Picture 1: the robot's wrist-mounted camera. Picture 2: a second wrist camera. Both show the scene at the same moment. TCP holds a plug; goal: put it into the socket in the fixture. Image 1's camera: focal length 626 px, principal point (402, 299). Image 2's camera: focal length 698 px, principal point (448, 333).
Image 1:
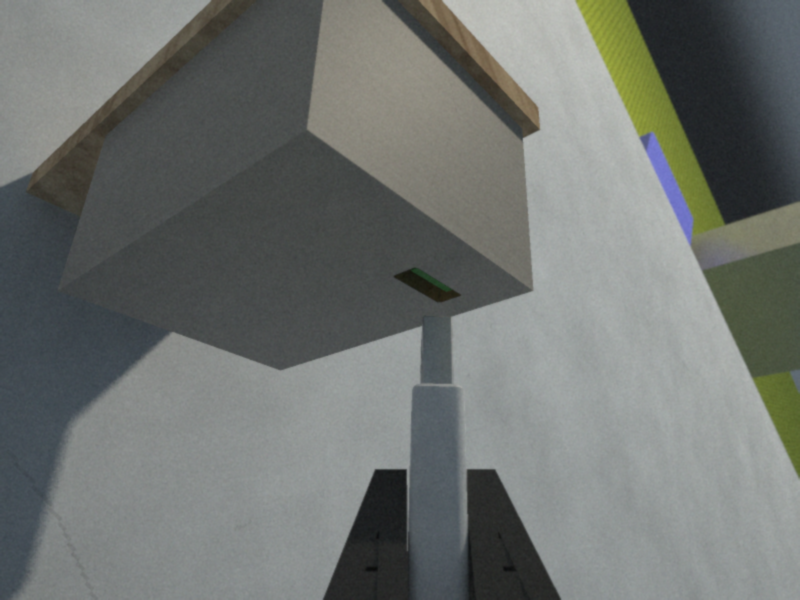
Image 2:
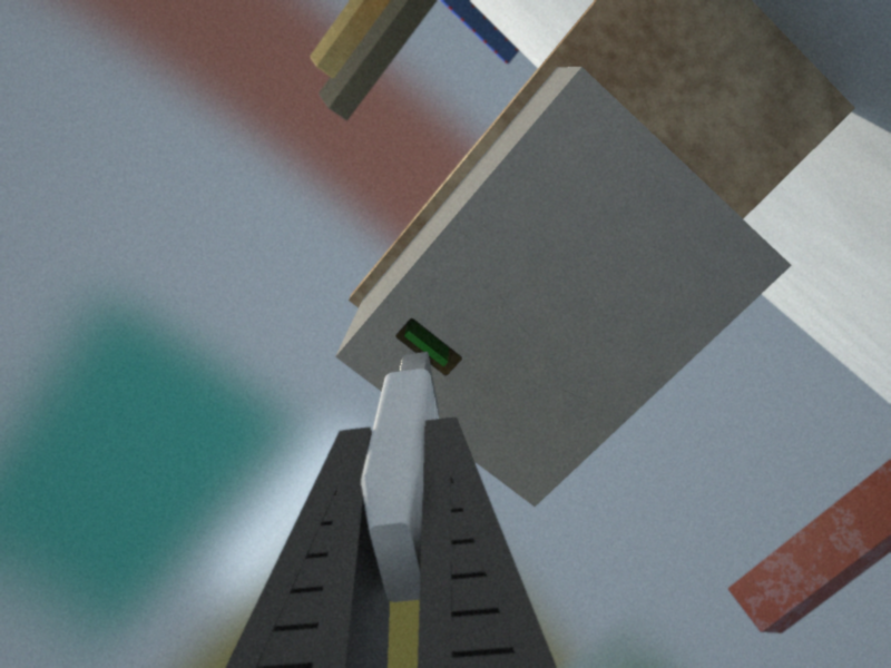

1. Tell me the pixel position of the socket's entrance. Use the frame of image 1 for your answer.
(427, 286)
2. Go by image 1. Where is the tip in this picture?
(435, 333)
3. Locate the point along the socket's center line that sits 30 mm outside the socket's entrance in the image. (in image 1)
(425, 465)
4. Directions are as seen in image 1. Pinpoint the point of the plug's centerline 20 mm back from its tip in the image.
(435, 459)
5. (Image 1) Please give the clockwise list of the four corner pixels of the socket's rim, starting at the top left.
(391, 276), (415, 266), (462, 295), (438, 303)
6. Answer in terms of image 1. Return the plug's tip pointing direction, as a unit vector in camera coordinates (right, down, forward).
[0.03, -0.87, 0.50]
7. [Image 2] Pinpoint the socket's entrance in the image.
(429, 347)
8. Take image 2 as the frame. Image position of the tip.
(421, 383)
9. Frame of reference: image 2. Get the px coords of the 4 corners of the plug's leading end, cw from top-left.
(402, 354), (427, 351), (439, 410), (414, 414)
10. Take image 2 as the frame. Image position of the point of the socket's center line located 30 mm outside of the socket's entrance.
(417, 423)
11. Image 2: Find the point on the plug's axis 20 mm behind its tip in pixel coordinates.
(413, 446)
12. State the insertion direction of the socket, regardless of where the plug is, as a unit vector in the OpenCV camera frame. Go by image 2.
[0.03, -0.35, 0.93]
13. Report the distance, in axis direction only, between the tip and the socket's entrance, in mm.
9.8
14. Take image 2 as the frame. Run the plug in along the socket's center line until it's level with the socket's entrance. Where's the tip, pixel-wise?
(424, 361)
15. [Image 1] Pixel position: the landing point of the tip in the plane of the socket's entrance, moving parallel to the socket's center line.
(436, 278)
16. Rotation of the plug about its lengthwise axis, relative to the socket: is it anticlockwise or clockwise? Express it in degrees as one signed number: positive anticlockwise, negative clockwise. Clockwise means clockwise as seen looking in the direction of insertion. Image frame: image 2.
-40.8
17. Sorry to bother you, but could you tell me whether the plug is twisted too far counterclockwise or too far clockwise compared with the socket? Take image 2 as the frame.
Clockwise
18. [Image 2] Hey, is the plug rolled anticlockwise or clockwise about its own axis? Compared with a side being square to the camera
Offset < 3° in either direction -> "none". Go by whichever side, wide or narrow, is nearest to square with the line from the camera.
Anticlockwise
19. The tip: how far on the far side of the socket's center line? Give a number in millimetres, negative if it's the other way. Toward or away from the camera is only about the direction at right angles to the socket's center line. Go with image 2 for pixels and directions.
3.0
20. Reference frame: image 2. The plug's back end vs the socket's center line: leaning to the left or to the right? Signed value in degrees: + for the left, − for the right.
-0.9
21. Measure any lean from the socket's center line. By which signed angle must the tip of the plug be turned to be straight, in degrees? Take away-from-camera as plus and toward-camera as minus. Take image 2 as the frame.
+3.3°
